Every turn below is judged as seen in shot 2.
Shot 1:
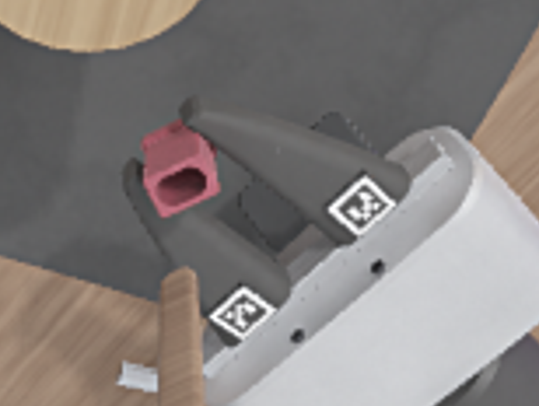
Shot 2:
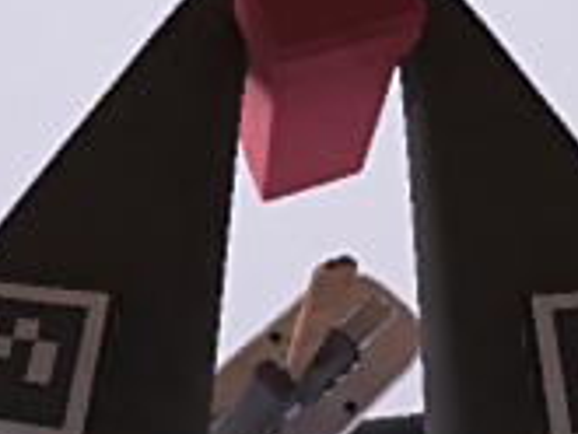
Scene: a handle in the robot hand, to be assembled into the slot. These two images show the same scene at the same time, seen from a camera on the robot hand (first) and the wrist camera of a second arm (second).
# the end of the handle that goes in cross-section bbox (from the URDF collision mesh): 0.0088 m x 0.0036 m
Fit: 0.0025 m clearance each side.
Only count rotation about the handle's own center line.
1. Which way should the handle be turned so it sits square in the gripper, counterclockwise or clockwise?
Counterclockwise
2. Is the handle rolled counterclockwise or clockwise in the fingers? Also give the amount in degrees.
Clockwise, 26 deg
